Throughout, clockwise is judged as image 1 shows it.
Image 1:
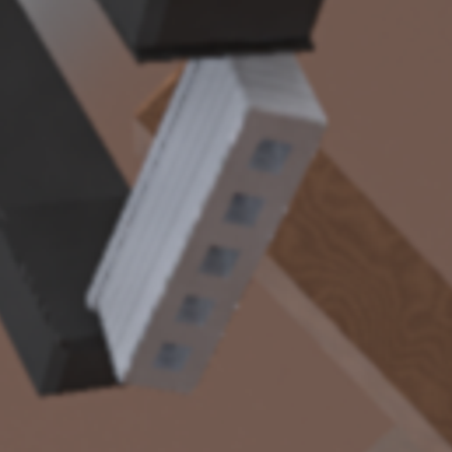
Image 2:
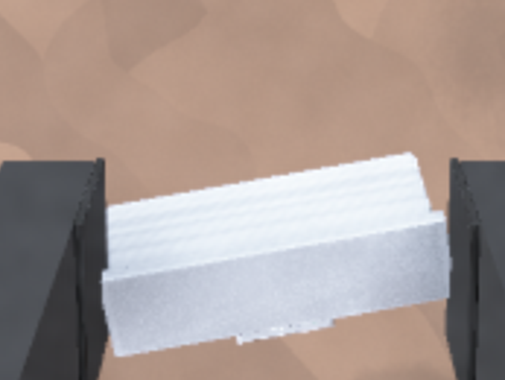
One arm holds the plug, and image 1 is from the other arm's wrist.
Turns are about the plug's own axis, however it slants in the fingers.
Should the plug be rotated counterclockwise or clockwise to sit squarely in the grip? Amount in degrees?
Counterclockwise, 9 degrees
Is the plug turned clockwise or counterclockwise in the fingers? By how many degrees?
Clockwise, 9 degrees
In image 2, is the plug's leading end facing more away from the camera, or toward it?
Away
